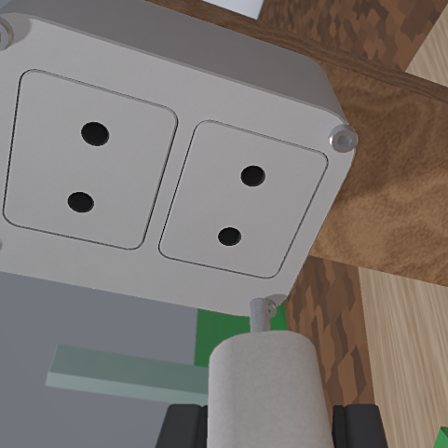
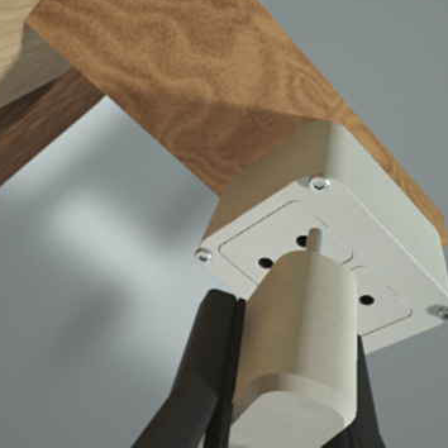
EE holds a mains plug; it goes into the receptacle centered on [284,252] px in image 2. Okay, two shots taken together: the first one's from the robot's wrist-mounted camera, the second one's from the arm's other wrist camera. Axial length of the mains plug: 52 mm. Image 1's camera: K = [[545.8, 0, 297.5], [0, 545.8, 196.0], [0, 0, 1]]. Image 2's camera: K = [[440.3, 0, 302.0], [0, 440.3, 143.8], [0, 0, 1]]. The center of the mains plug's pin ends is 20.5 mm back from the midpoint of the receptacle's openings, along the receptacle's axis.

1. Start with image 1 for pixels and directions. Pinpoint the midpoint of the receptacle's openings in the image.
(241, 207)

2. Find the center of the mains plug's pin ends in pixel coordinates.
(260, 331)

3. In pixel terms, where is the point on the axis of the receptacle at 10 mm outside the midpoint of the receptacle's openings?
(242, 231)

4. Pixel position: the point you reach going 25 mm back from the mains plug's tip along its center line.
(267, 423)

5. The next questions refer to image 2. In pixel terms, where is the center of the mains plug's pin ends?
(300, 252)

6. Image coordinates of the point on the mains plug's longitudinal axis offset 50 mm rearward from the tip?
(272, 429)

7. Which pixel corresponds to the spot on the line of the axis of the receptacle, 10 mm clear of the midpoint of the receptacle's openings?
(280, 273)

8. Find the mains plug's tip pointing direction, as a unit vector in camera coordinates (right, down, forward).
[0.11, -0.51, 0.85]

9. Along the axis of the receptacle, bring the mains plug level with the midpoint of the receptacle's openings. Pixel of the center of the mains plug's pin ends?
(307, 208)

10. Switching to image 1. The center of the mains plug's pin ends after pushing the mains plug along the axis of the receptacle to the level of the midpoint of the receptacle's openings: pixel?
(255, 276)

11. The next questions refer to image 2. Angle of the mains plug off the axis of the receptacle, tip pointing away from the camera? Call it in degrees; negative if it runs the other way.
0

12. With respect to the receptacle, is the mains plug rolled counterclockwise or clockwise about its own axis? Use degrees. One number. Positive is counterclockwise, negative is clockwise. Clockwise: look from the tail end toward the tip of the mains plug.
21

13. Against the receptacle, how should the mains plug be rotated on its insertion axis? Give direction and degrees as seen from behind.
Clockwise 21°

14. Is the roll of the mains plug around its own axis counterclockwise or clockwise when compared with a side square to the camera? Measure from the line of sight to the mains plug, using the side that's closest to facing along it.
clockwise

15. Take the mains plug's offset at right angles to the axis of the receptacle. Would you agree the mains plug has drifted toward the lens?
Yes

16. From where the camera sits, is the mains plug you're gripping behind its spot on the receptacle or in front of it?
In front
